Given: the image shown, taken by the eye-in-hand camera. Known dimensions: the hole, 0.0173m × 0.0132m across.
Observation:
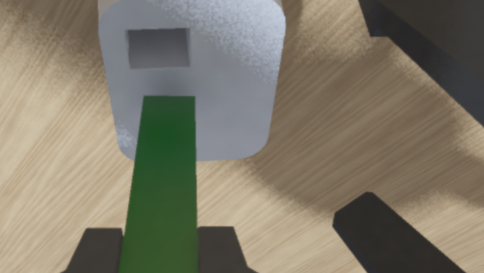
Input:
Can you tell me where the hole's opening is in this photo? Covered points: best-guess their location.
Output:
(159, 49)
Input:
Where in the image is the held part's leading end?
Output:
(170, 113)
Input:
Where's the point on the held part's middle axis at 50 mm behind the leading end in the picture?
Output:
(165, 206)
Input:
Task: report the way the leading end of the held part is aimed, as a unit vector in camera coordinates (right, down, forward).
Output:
[-0.06, -0.66, 0.75]
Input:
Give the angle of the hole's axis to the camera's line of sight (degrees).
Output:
40 degrees
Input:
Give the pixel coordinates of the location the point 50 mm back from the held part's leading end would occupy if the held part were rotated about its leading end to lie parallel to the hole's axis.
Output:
(183, 255)
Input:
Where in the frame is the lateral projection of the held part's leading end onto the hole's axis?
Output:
(160, 65)
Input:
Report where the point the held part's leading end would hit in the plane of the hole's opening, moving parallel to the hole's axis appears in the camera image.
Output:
(169, 98)
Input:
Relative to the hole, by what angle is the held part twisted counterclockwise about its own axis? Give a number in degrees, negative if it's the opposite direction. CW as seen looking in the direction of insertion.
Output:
0
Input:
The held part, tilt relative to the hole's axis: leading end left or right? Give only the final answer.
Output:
Right
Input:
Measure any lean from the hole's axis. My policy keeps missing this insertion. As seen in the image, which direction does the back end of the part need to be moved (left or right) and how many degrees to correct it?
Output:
Right, 4 degrees
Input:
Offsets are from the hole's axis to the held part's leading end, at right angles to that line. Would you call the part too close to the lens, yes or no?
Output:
No
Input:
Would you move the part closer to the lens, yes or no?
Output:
Yes
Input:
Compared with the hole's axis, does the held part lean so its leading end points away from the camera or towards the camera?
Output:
Away
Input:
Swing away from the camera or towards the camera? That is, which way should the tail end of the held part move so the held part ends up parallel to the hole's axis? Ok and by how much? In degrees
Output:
Away, 21 degrees
